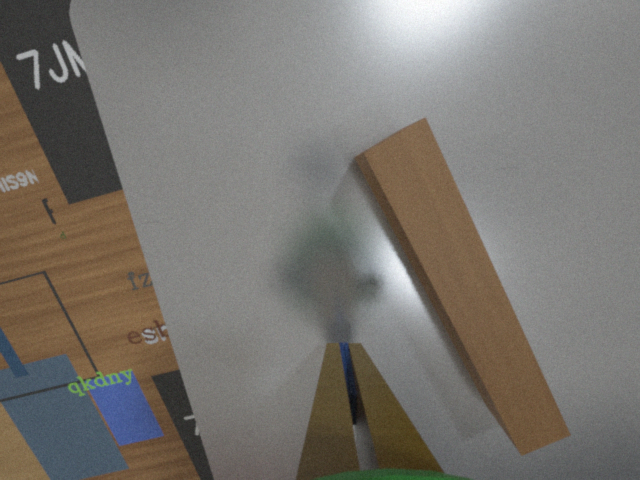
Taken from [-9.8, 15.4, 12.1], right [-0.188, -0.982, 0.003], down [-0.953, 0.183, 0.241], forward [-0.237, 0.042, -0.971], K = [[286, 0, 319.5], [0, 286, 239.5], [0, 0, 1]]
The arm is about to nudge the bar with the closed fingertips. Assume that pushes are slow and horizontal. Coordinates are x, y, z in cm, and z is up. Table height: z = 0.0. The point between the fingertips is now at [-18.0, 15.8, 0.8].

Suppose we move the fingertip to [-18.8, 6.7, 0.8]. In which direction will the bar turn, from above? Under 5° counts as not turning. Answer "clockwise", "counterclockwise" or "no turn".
counterclockwise

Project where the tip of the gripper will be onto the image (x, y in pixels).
[547, 335]

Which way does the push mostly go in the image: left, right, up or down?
right

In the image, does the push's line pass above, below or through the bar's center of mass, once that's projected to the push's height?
Below it
